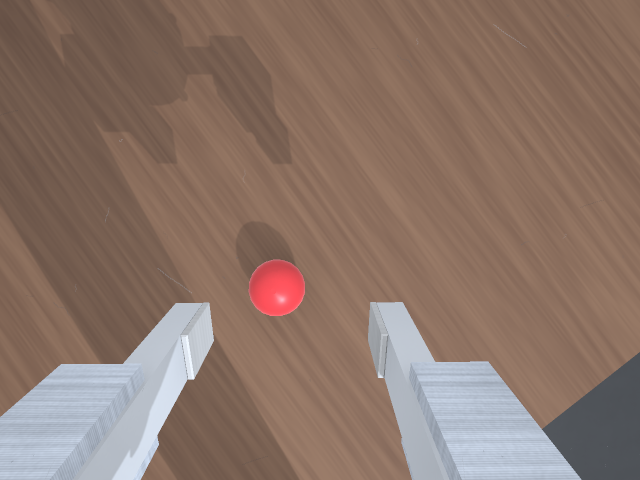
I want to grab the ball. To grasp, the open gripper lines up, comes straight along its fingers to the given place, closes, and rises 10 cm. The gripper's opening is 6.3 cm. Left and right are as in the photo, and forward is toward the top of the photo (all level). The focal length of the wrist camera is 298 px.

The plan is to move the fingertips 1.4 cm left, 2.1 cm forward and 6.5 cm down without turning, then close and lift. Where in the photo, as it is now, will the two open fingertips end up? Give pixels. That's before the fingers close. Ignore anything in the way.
[225, 262] and [327, 262]

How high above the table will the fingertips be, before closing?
3.0 cm

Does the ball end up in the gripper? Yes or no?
No
